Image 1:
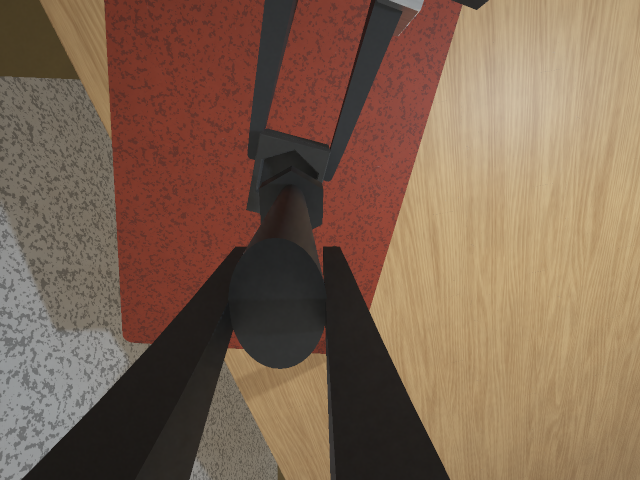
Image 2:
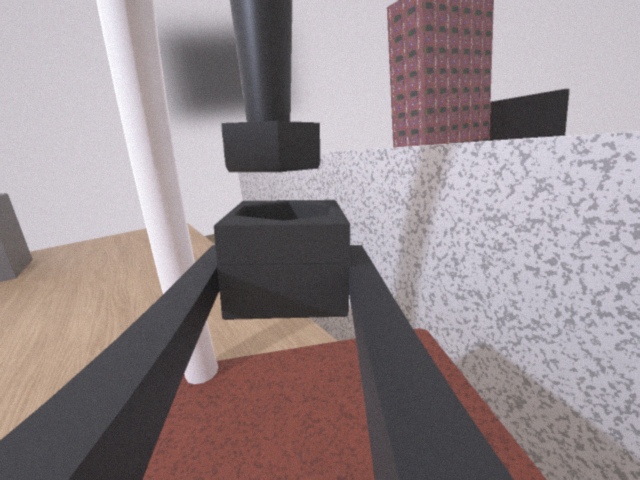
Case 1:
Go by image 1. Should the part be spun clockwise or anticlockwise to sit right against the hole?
clockwise
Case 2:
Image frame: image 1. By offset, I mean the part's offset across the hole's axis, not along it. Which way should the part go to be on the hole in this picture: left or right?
left
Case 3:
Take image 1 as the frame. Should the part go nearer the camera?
Yes
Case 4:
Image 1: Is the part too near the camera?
No
